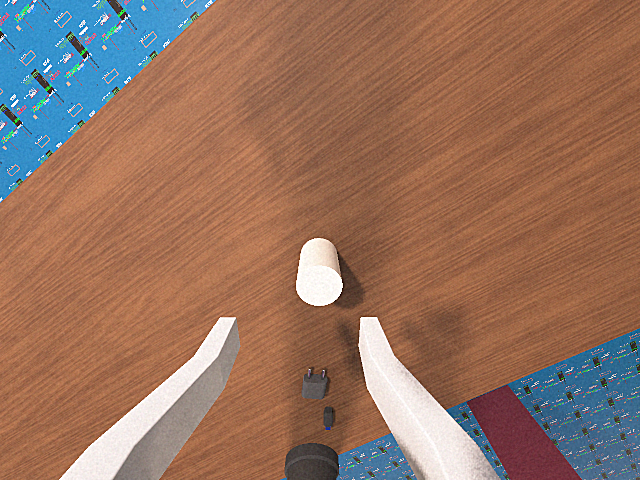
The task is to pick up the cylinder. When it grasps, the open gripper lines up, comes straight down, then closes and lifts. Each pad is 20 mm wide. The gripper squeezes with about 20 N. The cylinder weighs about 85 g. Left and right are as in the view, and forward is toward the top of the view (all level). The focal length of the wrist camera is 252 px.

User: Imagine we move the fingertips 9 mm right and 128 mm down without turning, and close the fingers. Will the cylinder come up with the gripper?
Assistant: No.

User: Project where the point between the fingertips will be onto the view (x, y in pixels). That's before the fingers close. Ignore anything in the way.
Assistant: (316, 244)

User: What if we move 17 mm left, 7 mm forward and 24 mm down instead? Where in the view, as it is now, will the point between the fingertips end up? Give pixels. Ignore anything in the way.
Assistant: (275, 296)

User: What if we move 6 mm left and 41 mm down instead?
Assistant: (294, 291)
